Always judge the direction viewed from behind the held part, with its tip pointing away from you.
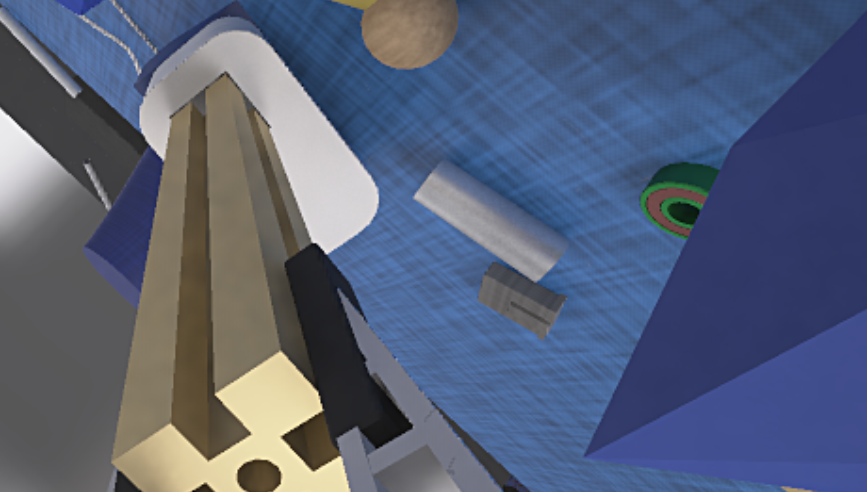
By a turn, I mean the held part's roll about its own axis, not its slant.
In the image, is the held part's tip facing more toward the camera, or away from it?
away
